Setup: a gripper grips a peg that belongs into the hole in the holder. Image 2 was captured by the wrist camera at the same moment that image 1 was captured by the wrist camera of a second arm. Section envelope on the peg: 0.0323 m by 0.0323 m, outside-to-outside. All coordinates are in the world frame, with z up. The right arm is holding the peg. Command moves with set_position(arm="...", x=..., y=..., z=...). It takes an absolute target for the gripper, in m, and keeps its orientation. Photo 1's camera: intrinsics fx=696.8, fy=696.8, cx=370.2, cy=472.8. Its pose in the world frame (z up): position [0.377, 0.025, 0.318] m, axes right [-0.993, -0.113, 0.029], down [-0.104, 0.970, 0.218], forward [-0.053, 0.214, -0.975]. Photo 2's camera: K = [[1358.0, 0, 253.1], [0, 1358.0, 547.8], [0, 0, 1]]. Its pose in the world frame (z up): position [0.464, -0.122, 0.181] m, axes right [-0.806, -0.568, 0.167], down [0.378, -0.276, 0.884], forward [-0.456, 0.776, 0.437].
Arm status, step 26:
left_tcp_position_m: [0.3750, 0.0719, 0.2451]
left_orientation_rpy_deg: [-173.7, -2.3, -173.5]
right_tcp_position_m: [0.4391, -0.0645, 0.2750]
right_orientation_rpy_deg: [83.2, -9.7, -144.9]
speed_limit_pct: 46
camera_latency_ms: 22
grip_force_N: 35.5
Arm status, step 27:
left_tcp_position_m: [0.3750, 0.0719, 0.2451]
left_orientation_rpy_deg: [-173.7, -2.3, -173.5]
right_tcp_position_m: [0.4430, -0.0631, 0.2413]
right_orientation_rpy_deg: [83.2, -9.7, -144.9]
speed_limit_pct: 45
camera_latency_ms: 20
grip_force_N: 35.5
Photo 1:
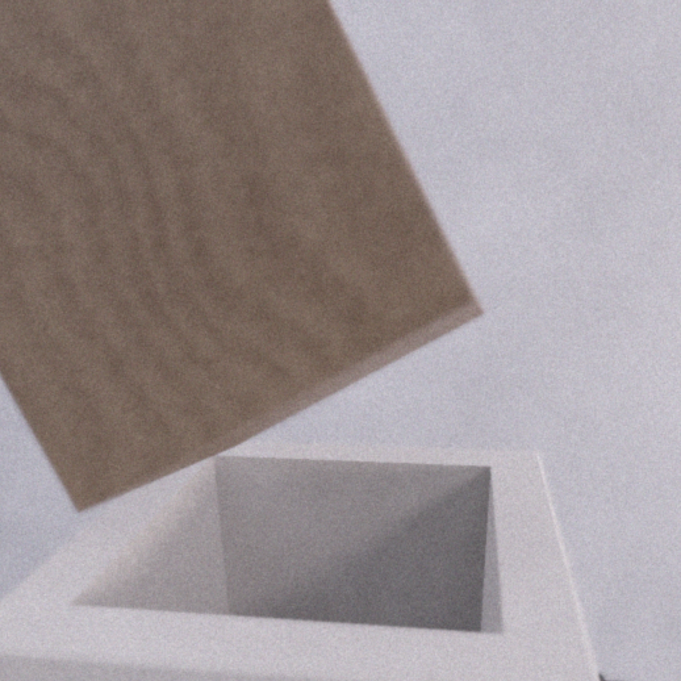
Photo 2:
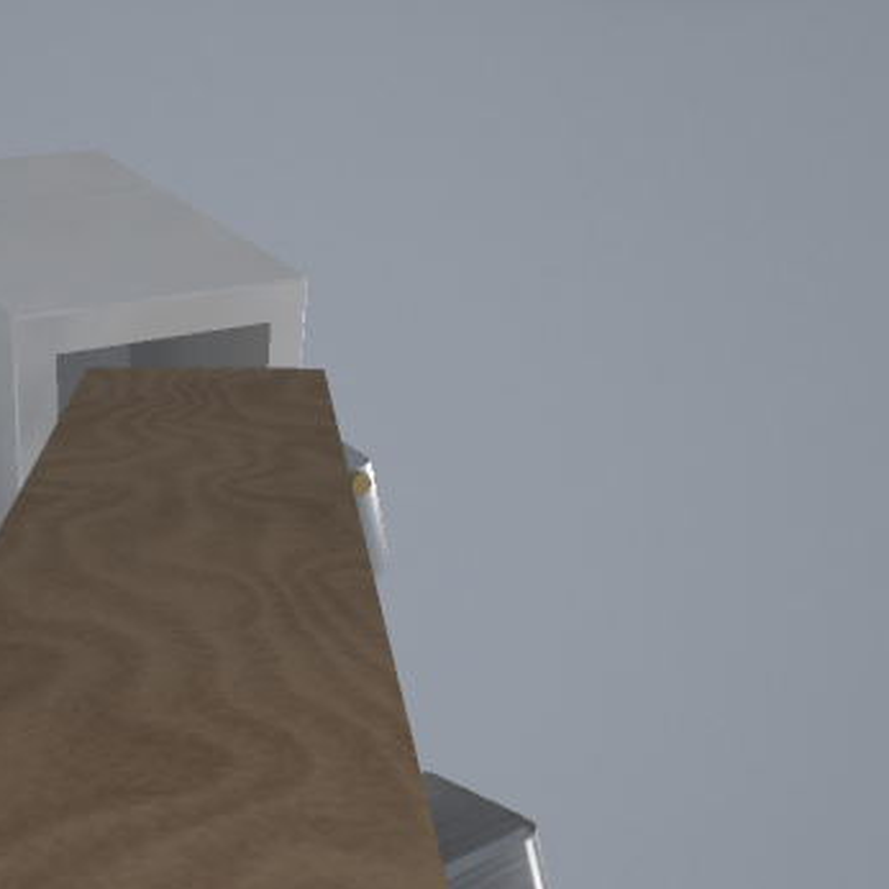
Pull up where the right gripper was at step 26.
[0.4391, -0.0645, 0.2750]

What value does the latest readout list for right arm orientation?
[83.2, -9.7, -144.9]

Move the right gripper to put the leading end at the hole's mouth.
set_position(arm="right", x=0.4417, y=-0.0506, z=0.2391)
